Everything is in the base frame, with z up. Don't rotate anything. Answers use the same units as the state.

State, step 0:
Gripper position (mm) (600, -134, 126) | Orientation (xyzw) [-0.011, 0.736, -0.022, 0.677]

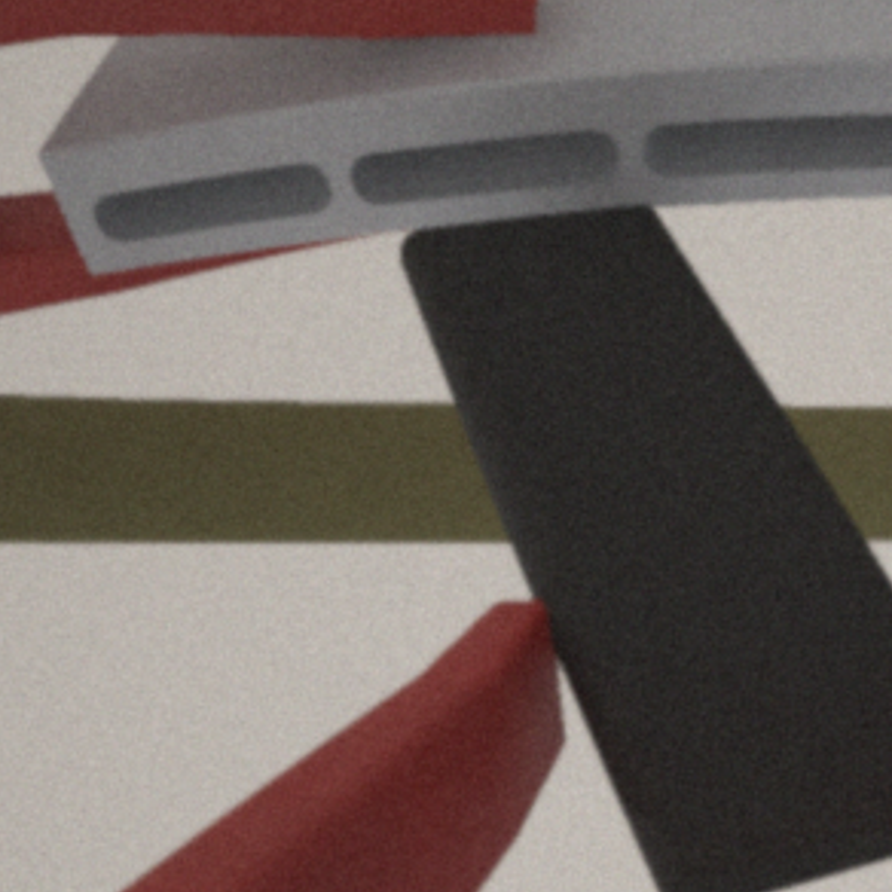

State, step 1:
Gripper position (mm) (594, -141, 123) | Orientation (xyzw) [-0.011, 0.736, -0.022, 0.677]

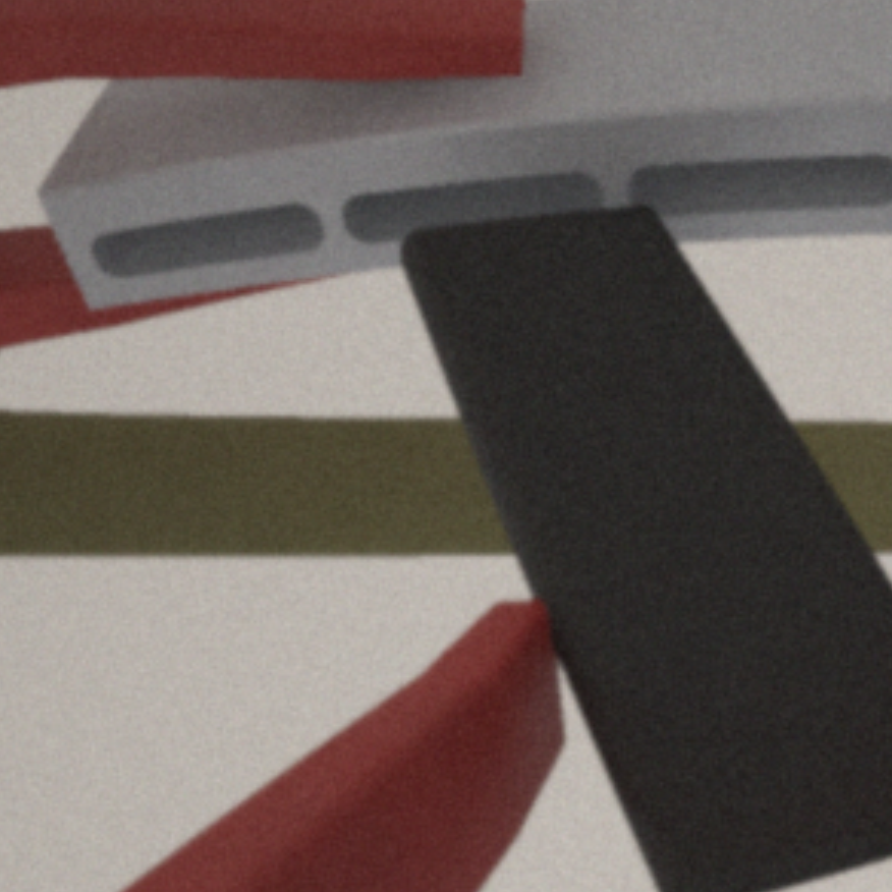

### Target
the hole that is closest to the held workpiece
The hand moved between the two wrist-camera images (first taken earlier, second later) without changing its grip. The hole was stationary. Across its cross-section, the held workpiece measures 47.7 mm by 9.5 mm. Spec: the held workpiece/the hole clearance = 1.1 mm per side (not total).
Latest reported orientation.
[-0.011, 0.736, -0.022, 0.677]
